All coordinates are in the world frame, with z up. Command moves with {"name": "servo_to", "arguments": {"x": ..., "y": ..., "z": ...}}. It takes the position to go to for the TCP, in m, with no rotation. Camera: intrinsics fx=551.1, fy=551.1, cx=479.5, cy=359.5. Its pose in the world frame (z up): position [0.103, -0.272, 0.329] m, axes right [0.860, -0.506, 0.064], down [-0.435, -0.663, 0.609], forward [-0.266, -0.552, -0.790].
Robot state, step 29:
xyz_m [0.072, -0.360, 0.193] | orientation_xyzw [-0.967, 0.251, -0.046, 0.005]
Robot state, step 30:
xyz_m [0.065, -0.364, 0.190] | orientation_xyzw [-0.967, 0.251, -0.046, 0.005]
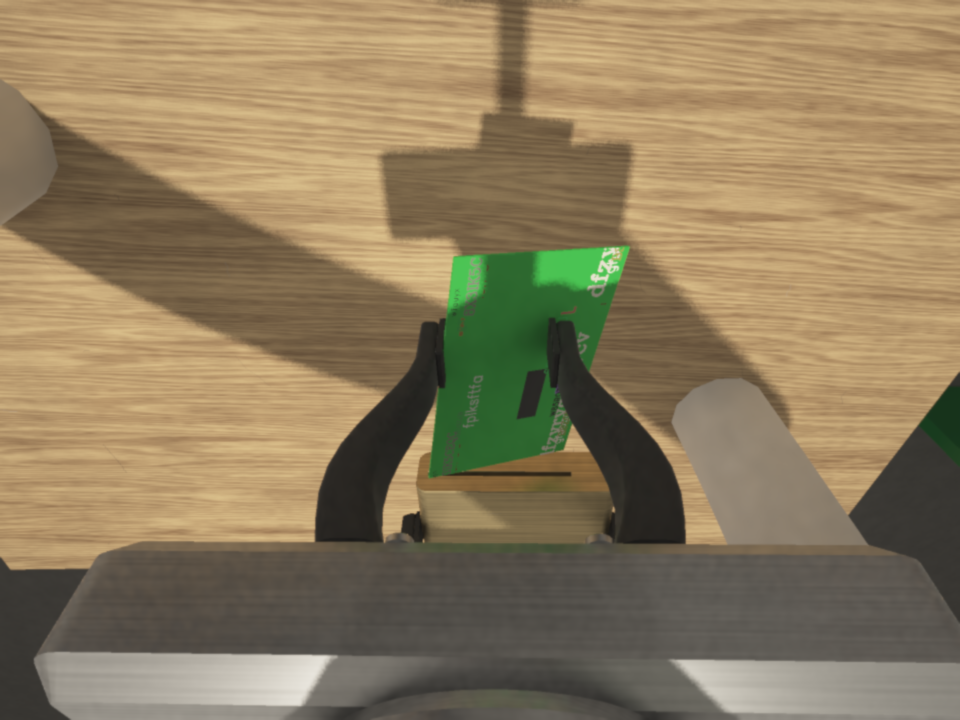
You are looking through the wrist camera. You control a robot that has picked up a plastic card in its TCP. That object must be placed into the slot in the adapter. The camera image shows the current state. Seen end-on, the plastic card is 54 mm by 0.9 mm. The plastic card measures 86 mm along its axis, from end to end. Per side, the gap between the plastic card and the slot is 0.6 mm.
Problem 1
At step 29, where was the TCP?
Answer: [0.072, -0.360, 0.193]
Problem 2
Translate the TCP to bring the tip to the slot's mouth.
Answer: {"name": "servo_to", "arguments": {"x": 0.060, "y": -0.374, "z": 0.185}}
